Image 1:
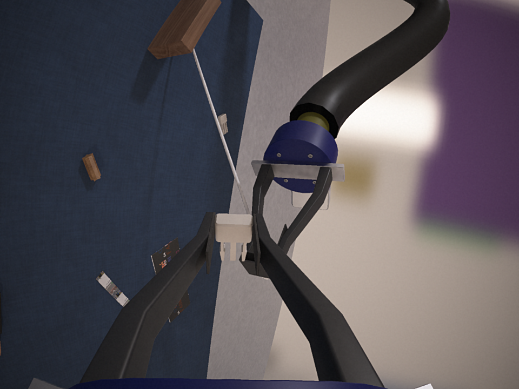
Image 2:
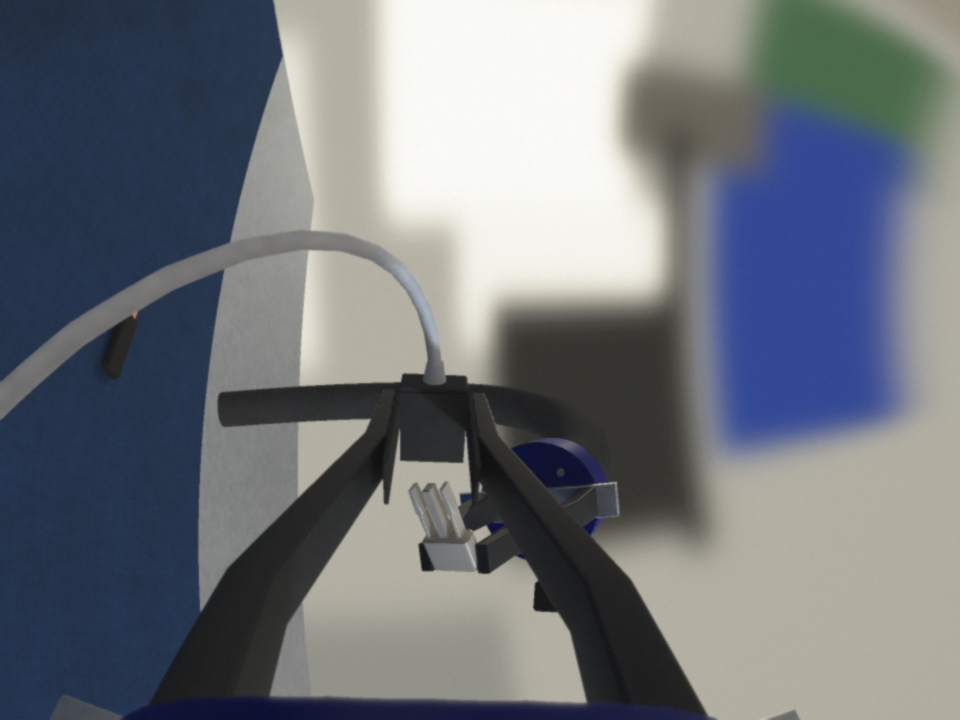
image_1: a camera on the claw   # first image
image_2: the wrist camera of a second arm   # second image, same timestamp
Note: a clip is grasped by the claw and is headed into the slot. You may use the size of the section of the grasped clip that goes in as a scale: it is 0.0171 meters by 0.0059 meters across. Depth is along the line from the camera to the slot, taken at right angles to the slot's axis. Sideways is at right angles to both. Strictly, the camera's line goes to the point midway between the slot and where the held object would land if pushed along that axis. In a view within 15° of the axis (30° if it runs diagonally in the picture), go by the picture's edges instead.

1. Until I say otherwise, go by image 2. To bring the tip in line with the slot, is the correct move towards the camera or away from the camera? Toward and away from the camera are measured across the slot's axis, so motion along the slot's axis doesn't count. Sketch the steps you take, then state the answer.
Image 2: tip at (428, 486), slot at (432, 454)
Image 1: tip at (233, 257), slot at (252, 257)
Let g be the gap along the axis, d the offset away from image 2's camera, and s the offset to the right in image 2
s ≈ -1.1 mm
In image 2 it looks 12.5 mm out along the axis: 0.82 g - 0.57 d = 12.5
In image 1 it looks -11.2 mm across the axis (right is positive): -0.75 d + 0.66 s = -11.2
Solving: g = 25.0 mm, d = 14.0 mm
So: Towards
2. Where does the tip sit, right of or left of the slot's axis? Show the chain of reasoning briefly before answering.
Tip at (428, 486), slot at (432, 454)
Gap along the axis ≈ 25.0 mm
Pushed straight in, it lands at (429, 431)
Its miss has a component of 3.3 px left
Scale that way ≈ 2.91 px/mm
Offset = 3.3 / 2.91 = 1.1 mm
So: Left
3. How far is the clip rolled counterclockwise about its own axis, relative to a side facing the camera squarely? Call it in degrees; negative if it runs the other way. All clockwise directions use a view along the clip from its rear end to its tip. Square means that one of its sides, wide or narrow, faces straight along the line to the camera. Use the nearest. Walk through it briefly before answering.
Across its tip, its midline runs from (411, 486) to (445, 485)
Square to the camera, that would run from (409, 493) to (446, 479)
So it's rolled about 35° counterclockwise
So: 35
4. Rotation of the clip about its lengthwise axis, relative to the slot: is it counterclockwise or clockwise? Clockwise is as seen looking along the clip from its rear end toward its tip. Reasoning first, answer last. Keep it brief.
Across its tip, its midline runs from (411, 486) to (445, 485)
Matched to the slot, that would run from (409, 491) to (447, 481)
So it's rolled about 22° counterclockwise
So: Counterclockwise
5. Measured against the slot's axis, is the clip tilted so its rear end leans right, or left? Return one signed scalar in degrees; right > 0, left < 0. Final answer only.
19
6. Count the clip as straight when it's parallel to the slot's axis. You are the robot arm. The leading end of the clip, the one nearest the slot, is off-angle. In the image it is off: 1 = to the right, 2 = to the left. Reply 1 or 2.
2
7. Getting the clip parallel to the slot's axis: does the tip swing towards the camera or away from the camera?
Towards
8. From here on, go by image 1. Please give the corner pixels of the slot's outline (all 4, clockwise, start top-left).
(243, 251), (264, 255), (261, 263), (240, 258)
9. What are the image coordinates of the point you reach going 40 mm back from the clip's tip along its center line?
(233, 220)
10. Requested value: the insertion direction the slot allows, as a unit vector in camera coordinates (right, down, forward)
[0.28, 0.64, 0.71]
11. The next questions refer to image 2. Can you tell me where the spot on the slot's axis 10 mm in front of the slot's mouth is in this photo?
(431, 477)
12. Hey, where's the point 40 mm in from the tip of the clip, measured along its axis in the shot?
(458, 563)
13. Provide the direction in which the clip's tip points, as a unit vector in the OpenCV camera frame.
[-0.27, -0.92, -0.29]
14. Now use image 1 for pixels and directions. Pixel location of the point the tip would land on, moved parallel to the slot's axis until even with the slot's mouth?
(244, 272)
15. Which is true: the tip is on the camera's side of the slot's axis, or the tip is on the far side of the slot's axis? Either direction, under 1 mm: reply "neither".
Camera's side
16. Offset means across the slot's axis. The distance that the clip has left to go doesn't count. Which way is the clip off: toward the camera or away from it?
Toward the camera, 7.8 mm.
